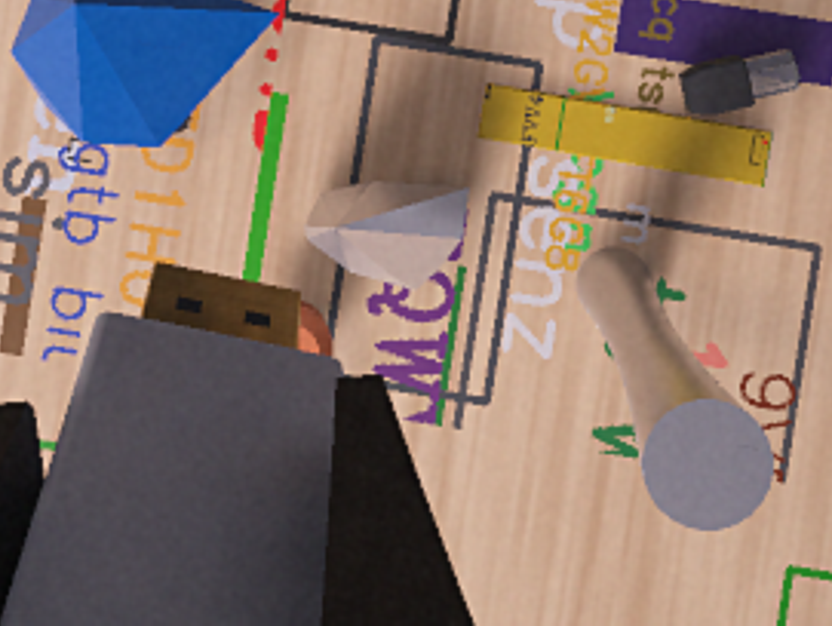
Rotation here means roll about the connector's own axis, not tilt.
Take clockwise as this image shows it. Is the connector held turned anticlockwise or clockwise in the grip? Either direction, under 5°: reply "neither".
clockwise
